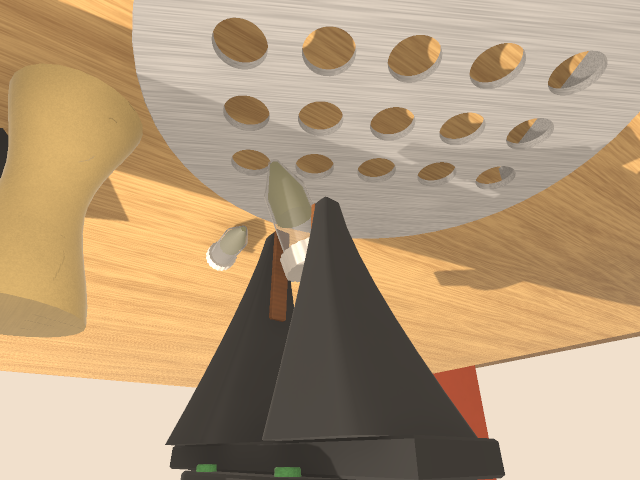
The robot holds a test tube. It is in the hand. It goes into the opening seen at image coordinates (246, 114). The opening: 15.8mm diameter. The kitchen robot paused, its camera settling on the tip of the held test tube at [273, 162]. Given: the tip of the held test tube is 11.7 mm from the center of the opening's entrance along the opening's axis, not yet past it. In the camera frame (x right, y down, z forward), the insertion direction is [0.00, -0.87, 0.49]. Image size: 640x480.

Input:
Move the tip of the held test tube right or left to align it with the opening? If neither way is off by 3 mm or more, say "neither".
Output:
Left
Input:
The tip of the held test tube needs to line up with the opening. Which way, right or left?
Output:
Left
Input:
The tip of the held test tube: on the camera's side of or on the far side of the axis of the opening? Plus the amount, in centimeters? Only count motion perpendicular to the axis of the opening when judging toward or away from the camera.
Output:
Far side, 0.9 cm
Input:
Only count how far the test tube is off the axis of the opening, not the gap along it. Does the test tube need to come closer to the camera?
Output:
Yes.
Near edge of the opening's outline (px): [247, 95]
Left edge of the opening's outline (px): [223, 110]
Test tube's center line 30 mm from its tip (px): [301, 233]
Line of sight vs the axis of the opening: 43.6 degrees
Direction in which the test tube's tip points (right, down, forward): [-0.35, -0.84, 0.41]
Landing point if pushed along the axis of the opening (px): [275, 137]
